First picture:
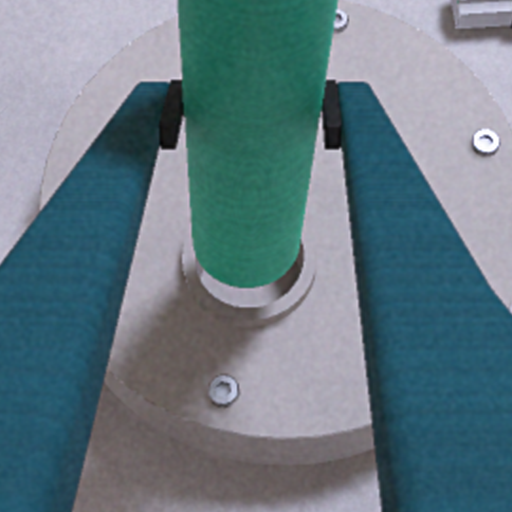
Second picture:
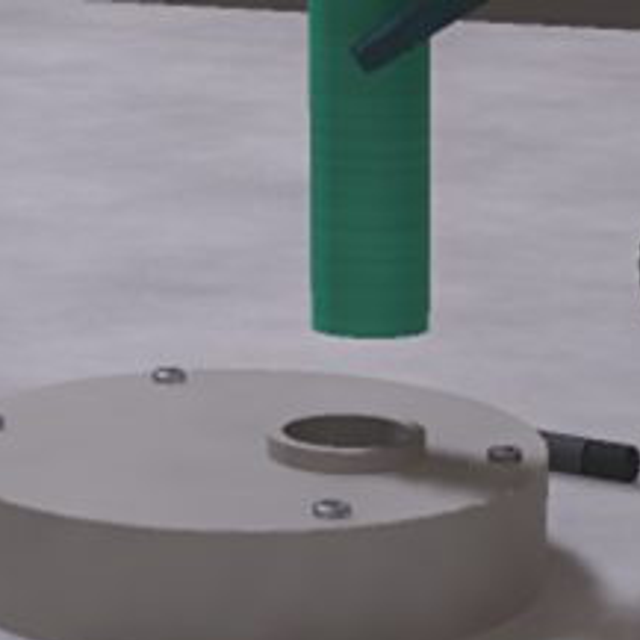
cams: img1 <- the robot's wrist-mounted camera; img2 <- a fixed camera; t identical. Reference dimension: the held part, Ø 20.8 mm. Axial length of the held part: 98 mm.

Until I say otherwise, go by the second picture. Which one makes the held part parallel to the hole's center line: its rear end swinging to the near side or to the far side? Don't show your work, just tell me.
near side
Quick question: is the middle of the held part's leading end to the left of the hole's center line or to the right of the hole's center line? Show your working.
Tip at (370, 328), hole at (346, 430)
Gap along the axis ≈ 18.5 mm
Pushed straight in, it lands at (369, 430)
Its miss has a component of 23.0 px right
Scale that way ≈ 5.68 px/mm
Offset = 23.0 / 5.68 = 4.0 mm
=> right
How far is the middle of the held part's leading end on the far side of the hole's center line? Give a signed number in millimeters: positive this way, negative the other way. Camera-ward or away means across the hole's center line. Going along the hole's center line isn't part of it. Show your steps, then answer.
The second picture: tip at (370, 328), hole at (346, 430)
The first picture: tip at (246, 237), hole at (249, 255)
Let g be the gap along the axis, d the offset away from the second picture's camera, and s the offset to the right in the second picture
s ≈ 4.0 mm
In the second picture it looks 18.0 mm out along the axis: 0.97 g + 0.26 d = 18.0
In the first picture it looks -0.4 mm across the axis (right is positive): 0.98 d - 0.18 s = -0.4
Solving: g = 18.5 mm, d = 0.3 mm
=> 0.3
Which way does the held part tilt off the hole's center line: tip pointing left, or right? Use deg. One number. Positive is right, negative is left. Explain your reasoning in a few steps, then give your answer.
Tip at (370, 328)
50 mm back along its center line: (369, 36)
If it were straight, that would be at (371, 38)
The difference has a component of 1.8 px left
At about 5.91 px/mm, that's 1.8 / 5.91 = 0.3 mm
Its rear end leans asin(0.3 / 50) = 0° that way
=> 0
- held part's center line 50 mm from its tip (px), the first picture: (252, 102)
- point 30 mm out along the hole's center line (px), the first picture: (244, 191)
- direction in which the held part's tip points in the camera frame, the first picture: [-0.05, 0.51, 0.86]
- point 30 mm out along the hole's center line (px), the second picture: (347, 263)
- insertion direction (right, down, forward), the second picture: [-0.05, 0.92, 0.38]
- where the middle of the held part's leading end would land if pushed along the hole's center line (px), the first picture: (249, 273)
